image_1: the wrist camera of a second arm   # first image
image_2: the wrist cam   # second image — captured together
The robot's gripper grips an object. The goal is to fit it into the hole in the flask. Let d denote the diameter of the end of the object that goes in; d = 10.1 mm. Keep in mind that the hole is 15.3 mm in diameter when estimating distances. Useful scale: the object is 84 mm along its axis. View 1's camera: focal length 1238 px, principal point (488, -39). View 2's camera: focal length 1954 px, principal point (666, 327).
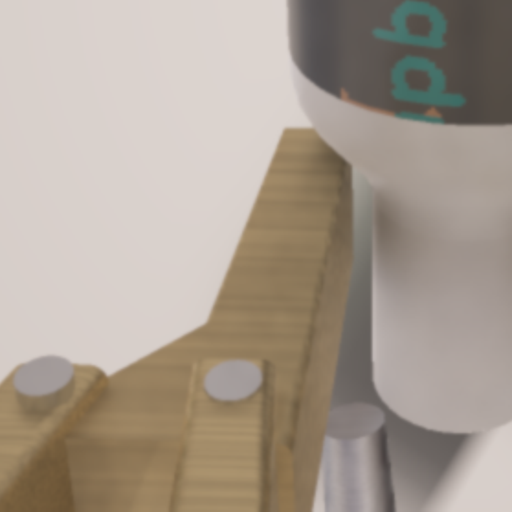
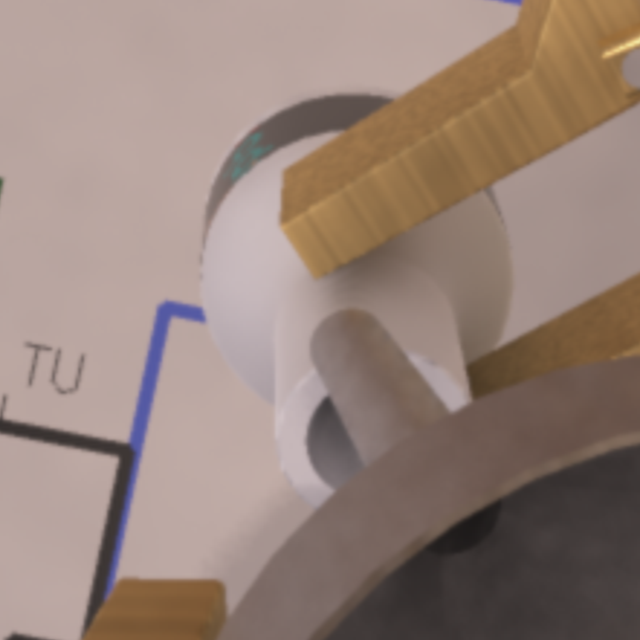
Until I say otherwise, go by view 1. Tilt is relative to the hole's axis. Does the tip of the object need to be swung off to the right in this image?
Yes.
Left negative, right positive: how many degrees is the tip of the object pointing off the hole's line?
-5°
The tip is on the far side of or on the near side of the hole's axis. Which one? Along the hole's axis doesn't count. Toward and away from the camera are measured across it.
Near side
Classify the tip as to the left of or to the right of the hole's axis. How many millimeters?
Left, 13.2 mm
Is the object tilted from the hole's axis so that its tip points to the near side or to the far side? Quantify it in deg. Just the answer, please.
Far side, 11 deg
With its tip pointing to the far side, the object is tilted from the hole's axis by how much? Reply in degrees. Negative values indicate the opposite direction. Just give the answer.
11
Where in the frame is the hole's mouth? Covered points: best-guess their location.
(459, 372)
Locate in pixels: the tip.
(352, 421)
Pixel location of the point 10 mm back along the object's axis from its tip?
(359, 493)
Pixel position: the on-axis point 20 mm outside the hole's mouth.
(456, 496)
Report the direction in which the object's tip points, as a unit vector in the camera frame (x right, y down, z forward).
[-0.07, -0.98, -0.19]
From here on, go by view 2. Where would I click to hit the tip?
(348, 345)
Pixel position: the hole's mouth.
(377, 439)
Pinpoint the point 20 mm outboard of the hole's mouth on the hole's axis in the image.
(388, 532)
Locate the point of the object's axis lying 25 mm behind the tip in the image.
(416, 451)
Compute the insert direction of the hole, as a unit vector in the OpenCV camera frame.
[-0.19, -0.40, 0.90]
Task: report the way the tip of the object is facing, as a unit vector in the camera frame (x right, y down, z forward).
[-0.39, -0.38, 0.84]
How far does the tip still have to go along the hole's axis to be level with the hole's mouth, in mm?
4.4 mm
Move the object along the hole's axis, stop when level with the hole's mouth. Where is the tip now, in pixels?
(346, 327)
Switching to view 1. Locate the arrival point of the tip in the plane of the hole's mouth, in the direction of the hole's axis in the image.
(351, 392)
